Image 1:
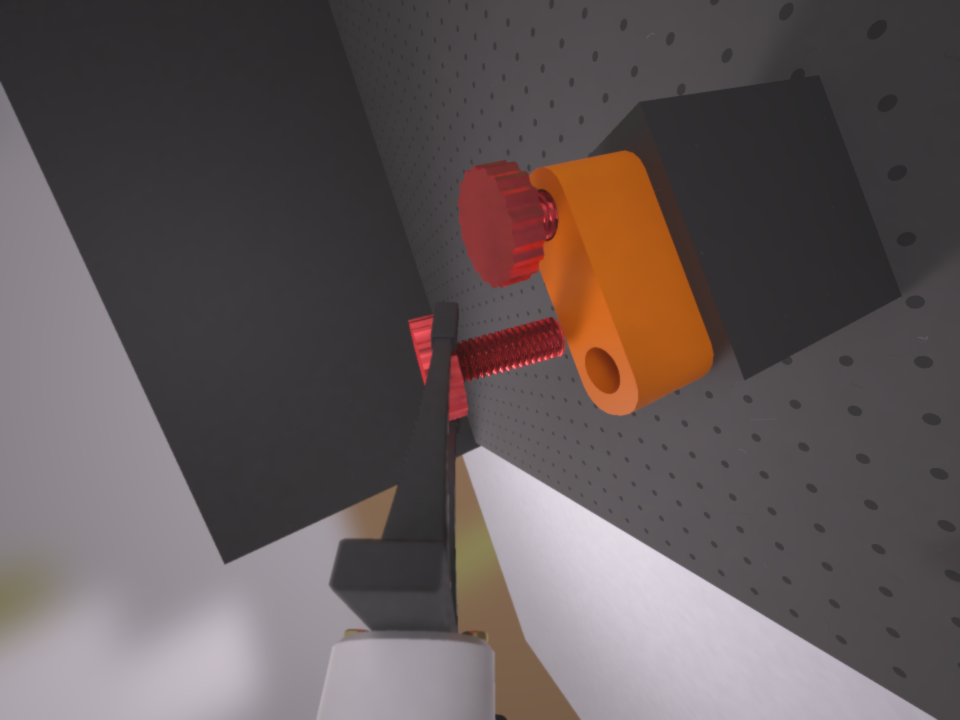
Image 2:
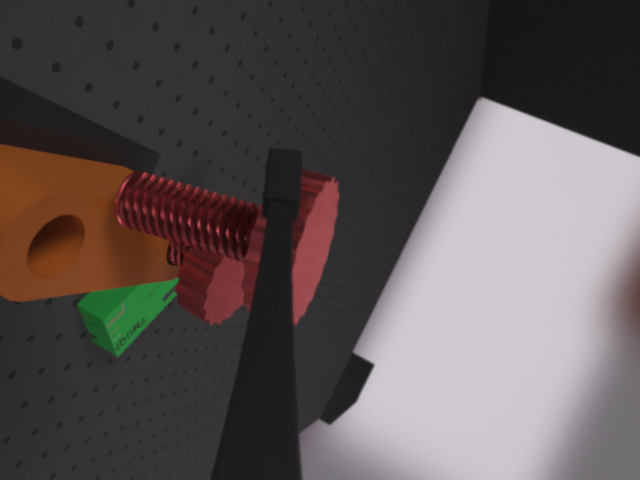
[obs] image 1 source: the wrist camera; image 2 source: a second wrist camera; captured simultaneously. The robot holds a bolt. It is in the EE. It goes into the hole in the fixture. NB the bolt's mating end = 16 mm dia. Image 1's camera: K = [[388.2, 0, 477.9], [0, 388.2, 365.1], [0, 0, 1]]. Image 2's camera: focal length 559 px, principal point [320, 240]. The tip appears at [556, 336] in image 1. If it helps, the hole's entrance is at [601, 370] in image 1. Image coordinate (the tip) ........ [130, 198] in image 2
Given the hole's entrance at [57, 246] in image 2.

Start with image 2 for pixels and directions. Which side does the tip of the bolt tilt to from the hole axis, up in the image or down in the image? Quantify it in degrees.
down, 11°
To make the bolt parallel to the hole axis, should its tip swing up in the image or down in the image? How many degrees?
up, 11°
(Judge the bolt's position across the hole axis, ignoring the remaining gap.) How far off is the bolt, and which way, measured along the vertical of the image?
19.6 mm toward the top
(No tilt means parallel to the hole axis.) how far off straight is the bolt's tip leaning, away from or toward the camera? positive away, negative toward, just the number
-2°
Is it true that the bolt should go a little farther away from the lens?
No
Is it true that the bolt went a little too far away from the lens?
Yes
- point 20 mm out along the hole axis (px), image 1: [554, 391]
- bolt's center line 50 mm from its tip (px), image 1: [429, 370]
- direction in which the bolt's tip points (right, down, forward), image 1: [0.95, -0.26, 0.17]
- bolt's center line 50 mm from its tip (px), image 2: [305, 249]
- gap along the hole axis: 2.8 mm
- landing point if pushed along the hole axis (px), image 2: [122, 194]
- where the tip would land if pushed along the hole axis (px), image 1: [562, 334]
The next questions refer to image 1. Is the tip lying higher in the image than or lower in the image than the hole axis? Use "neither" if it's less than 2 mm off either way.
higher
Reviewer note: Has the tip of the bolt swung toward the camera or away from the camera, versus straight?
The tip has swung 9° toward the camera.
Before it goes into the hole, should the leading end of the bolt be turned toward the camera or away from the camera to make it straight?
away
